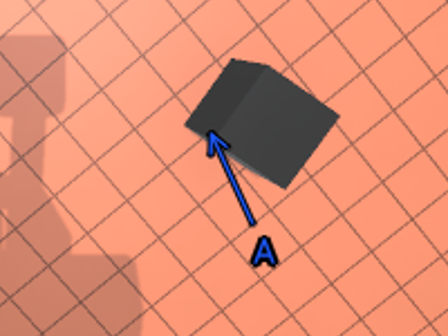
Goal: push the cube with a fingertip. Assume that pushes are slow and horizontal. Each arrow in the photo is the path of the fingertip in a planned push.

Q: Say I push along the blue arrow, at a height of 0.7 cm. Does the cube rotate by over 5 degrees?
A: Yes.
